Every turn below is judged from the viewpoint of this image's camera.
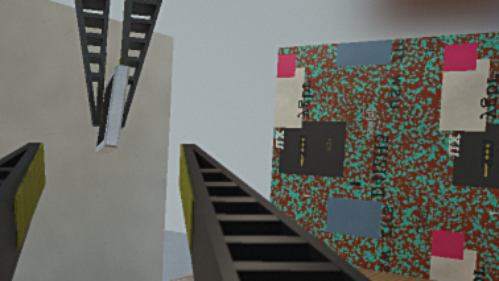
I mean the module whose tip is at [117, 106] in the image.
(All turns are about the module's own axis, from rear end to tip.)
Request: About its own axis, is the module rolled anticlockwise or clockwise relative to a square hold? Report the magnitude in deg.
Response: 4° clockwise
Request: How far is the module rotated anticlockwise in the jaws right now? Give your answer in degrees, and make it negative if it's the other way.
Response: -4
